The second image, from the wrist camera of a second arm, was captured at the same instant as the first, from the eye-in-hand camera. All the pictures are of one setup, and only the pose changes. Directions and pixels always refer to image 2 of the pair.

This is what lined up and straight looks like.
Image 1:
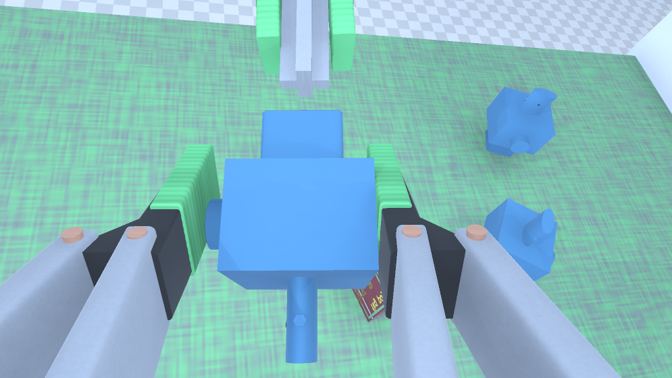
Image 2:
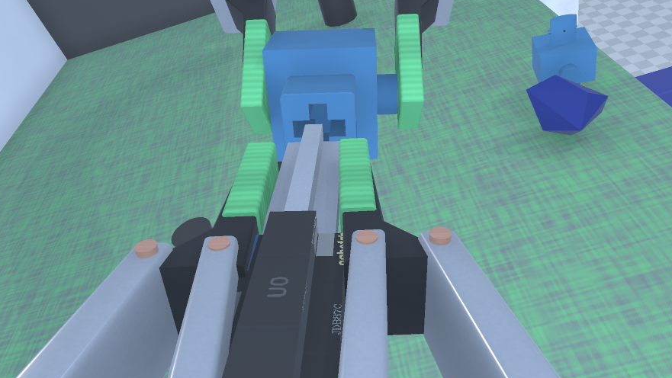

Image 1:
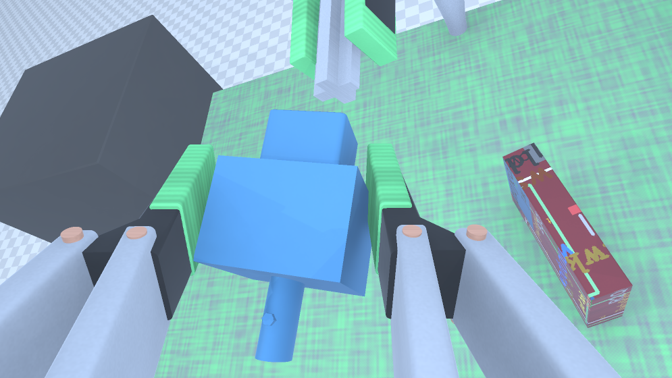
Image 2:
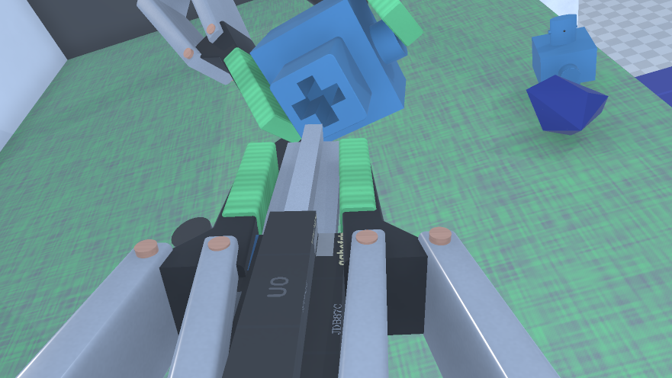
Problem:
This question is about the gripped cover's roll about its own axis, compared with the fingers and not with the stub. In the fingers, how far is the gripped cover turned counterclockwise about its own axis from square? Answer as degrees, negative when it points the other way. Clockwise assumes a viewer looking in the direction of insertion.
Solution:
13

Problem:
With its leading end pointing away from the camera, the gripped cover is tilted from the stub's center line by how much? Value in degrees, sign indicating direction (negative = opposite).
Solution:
4

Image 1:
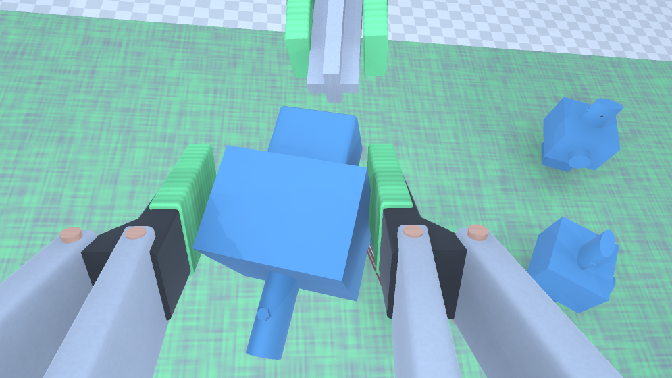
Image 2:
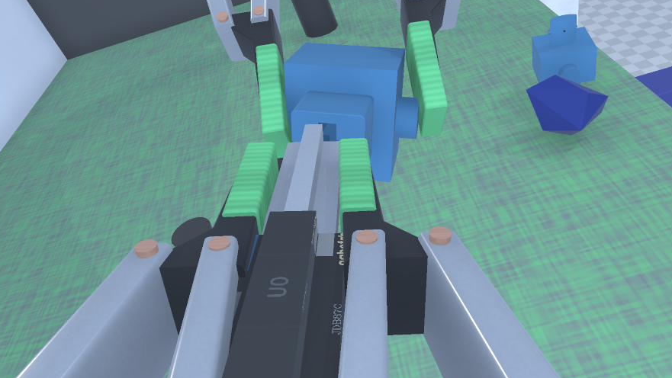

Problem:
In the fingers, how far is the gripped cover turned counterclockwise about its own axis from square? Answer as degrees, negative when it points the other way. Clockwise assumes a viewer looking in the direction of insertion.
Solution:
9

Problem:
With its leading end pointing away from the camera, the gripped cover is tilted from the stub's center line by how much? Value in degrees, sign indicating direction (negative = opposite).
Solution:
2
